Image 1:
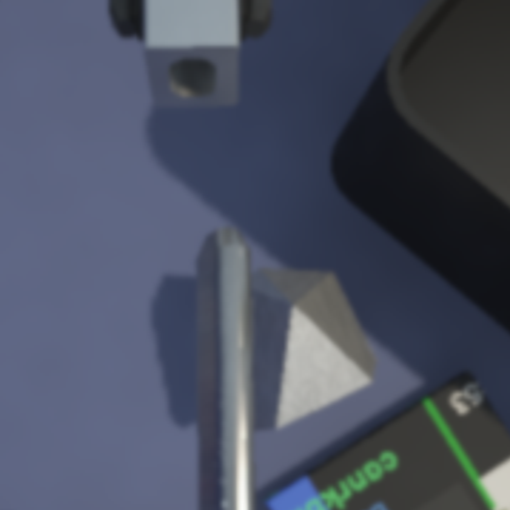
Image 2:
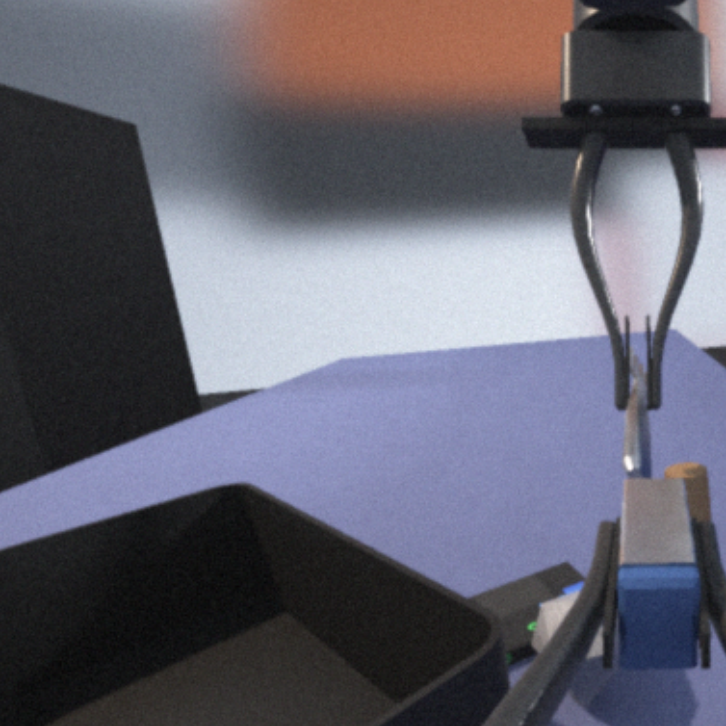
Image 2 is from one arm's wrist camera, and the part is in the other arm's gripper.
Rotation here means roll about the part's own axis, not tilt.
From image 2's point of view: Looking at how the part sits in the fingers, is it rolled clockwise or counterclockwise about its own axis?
counterclockwise

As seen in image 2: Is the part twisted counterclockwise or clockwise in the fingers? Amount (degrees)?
counterclockwise, 28°

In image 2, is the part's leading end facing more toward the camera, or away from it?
toward

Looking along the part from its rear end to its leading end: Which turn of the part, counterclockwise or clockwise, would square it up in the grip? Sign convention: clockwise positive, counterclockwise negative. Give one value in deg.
-28

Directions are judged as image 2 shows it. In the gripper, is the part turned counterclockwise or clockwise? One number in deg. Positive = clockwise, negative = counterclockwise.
-28
